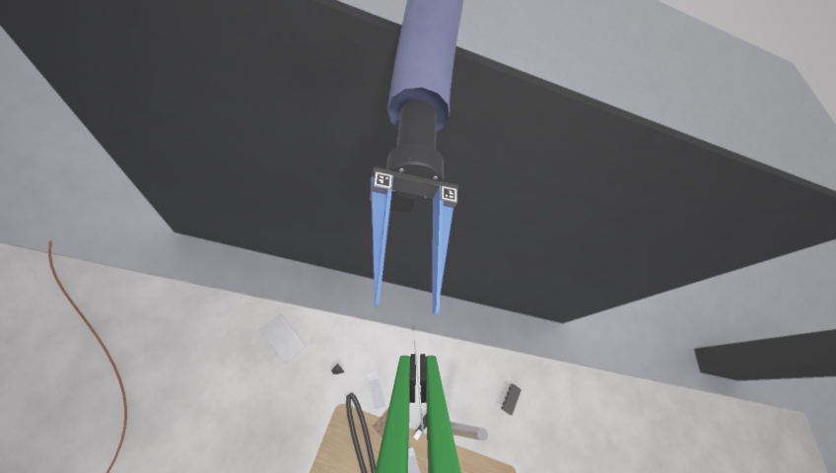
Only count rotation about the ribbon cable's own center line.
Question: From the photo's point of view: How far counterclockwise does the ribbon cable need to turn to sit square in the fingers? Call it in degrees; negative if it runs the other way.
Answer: -4

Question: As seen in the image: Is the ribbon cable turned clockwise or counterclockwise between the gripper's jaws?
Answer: counterclockwise
